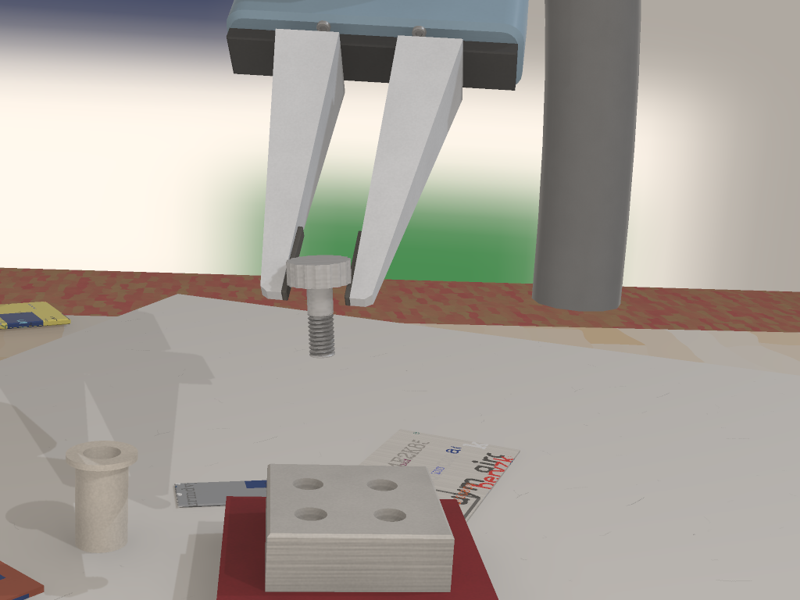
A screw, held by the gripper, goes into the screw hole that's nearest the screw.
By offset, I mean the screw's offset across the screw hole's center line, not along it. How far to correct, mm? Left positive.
2 mm
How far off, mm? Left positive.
-2 mm
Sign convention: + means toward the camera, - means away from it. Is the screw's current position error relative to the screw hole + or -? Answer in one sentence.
The error is -.
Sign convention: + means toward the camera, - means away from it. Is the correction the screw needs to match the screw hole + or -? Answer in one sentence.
The correction is +.
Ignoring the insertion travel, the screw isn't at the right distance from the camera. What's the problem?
It's too far from the camera.
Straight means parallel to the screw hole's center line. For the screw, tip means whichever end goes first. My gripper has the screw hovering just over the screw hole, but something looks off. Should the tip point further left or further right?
Further left.
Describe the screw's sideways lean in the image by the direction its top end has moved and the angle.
Left, 5°
